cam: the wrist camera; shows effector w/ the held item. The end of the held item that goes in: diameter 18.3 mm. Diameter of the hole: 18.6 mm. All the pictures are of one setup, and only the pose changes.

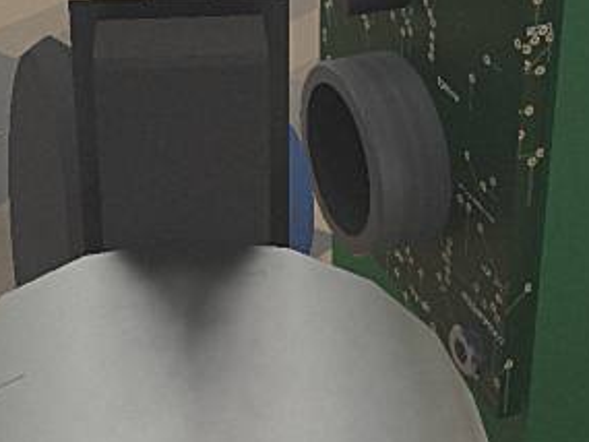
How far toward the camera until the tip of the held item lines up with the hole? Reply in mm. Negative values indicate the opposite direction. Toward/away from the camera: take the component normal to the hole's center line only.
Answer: -4.6

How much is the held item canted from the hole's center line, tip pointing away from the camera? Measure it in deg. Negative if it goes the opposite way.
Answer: 3.3

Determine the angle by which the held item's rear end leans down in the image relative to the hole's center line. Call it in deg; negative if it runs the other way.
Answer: -5.4
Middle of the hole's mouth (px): [336, 158]

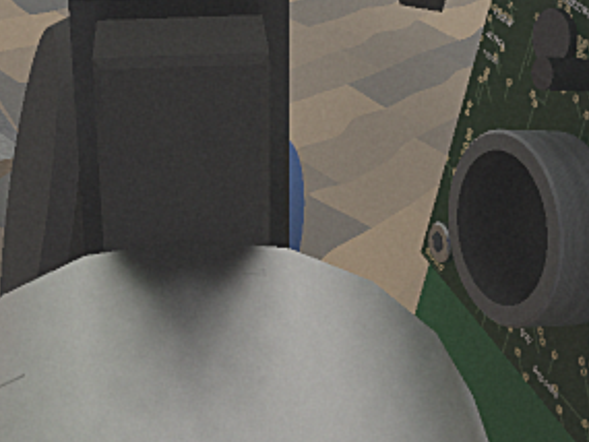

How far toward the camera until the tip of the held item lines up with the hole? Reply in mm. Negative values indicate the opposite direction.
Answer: -0.7

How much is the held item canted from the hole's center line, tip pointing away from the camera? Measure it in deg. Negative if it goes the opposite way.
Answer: -6.2

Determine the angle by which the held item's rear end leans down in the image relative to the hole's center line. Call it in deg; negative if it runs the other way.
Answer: -5.2
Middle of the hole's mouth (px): [499, 226]

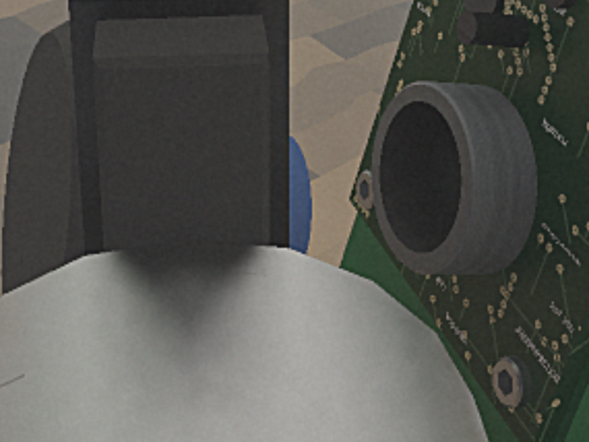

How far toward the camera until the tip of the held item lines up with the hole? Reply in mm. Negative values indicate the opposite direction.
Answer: -3.7

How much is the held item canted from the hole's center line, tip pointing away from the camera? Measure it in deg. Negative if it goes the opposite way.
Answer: -3.7

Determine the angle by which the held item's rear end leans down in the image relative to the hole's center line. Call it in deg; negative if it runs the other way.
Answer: -1.1
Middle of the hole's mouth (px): [418, 176]
